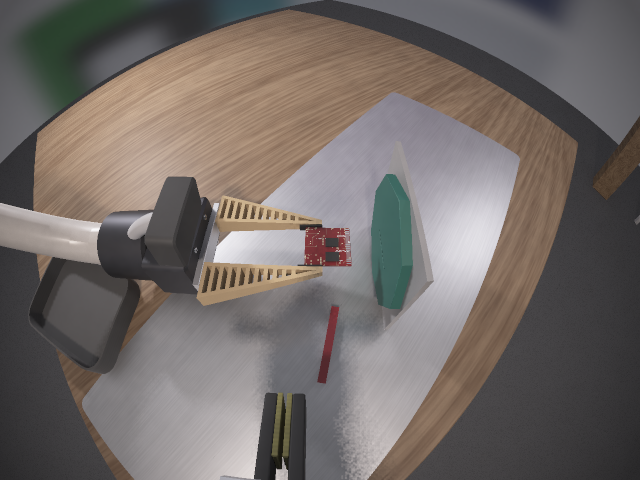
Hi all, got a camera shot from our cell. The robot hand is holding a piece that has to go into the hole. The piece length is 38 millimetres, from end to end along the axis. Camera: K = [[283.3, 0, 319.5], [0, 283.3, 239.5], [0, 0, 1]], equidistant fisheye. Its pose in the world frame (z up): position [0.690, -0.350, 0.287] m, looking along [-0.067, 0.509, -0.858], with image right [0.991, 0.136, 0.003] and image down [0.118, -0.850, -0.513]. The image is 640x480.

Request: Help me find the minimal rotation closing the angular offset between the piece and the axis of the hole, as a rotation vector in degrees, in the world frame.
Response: [0, 0, 0]

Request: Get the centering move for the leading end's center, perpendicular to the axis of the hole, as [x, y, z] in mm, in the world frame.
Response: [0.0, 0.1, -4.4]

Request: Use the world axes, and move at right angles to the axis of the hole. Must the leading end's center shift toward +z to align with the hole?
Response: no

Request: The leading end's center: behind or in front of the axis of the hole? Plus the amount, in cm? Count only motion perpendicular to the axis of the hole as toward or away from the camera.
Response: Hard to tell from this view: probably between 1.70 cm in front and 0.00 cm. A closer look or another angle would help.

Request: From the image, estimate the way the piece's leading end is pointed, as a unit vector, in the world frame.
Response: [0.99, 0.13, 0.00]
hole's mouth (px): (381, 248)
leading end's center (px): (350, 246)
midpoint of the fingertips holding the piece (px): (322, 246)
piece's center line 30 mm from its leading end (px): (314, 246)
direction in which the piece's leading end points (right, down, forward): [1.00, 0.00, 0.00]
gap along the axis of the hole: 2.77 cm
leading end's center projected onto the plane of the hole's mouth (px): (382, 246)
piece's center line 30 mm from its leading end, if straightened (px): (314, 246)
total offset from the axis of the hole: 0.44 cm
